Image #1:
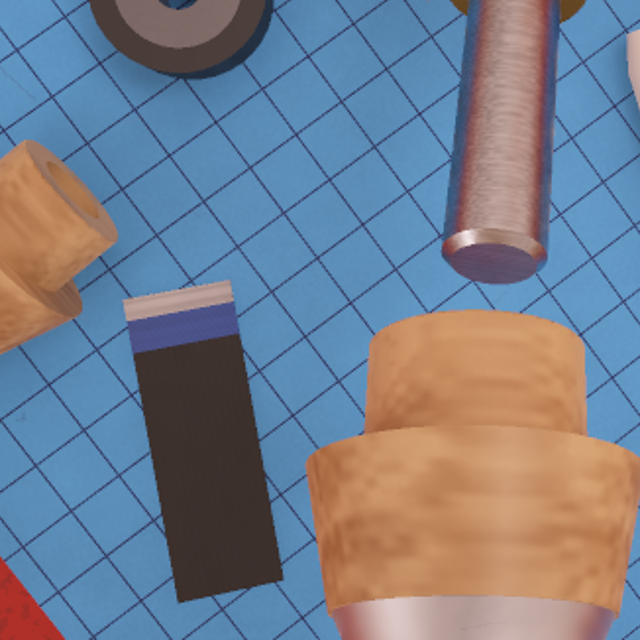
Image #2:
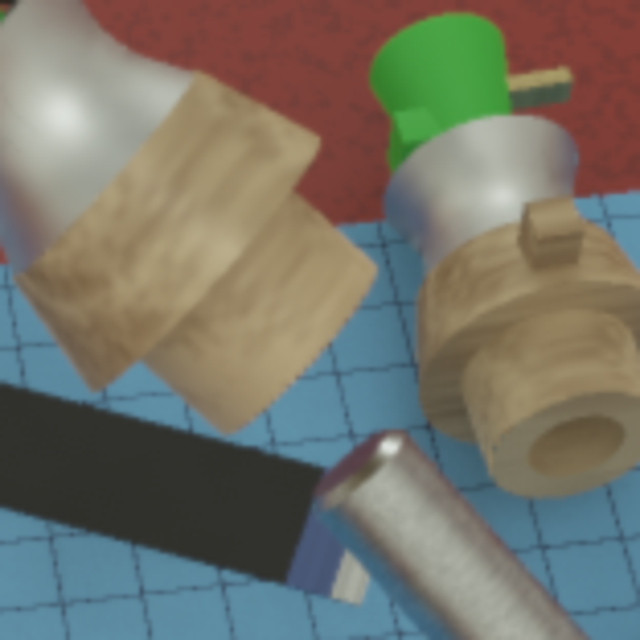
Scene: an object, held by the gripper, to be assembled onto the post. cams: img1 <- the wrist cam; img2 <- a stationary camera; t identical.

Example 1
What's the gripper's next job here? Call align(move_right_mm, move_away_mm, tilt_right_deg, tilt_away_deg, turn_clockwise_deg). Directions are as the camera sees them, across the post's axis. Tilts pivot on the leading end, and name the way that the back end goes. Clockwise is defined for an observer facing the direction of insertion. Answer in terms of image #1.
align(1.0, 4.4, -4, -5, 0)
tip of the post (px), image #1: [493, 264]
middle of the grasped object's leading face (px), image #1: [477, 347]
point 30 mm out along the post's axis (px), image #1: [472, 531]
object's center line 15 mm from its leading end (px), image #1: [475, 493]
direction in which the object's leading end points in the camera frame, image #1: [0.00, -0.88, 0.48]
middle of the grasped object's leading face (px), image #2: [300, 351]
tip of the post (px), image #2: [351, 463]
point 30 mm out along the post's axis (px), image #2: [152, 242]
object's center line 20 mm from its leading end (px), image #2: [150, 217]
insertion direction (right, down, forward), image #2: [0.68, 0.73, 0.12]
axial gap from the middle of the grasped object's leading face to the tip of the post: 12.3 mm
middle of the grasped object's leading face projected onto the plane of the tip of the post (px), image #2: [381, 442]
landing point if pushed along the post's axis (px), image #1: [485, 244]
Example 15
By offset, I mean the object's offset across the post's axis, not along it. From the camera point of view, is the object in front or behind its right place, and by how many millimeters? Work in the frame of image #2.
In front, 2.7 mm
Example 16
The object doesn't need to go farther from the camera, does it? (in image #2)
Yes, it does.
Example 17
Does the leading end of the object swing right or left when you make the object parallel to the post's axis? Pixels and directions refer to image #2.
left
